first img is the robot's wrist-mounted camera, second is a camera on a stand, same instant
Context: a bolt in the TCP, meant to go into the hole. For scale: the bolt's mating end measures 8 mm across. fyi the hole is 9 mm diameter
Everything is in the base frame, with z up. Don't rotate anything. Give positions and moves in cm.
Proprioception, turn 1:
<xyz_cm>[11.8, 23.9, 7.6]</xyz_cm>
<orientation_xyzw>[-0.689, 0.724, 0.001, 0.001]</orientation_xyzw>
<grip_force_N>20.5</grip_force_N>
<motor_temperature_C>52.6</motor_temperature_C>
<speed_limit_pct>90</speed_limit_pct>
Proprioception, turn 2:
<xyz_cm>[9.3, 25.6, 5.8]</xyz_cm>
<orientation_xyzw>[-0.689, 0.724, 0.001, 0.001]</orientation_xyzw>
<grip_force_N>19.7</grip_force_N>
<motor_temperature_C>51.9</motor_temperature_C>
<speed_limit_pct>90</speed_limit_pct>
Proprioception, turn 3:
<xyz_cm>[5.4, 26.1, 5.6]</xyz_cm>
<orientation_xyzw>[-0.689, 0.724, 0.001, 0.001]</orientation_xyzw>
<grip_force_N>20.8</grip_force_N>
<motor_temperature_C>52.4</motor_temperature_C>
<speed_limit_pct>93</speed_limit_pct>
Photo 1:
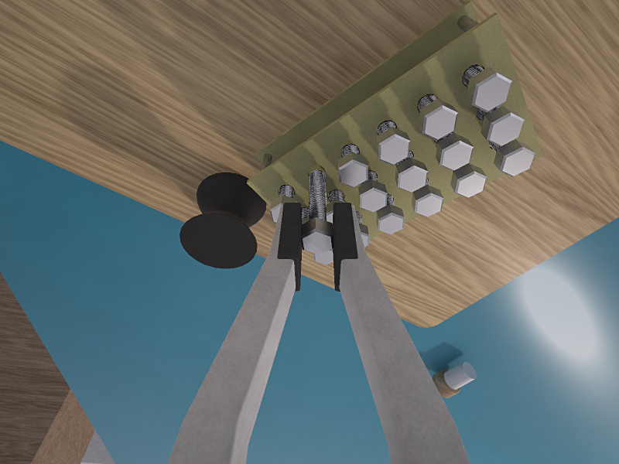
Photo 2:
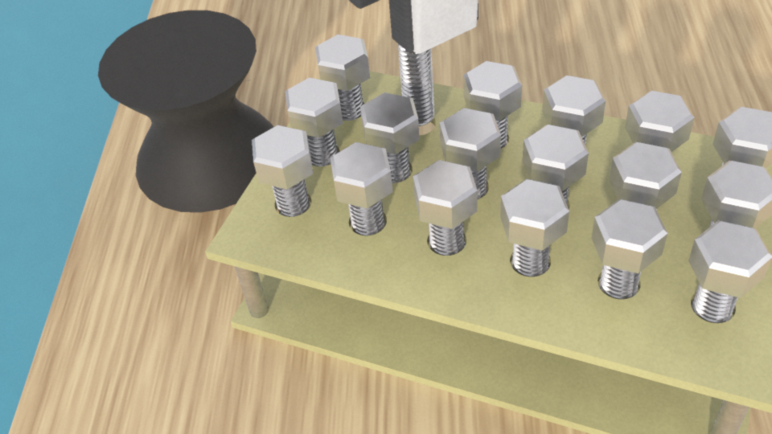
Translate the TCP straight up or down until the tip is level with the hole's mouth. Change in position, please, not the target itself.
[0.0, 0.0, -0.3]
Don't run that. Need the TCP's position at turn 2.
[9.3, 25.6, 5.8]
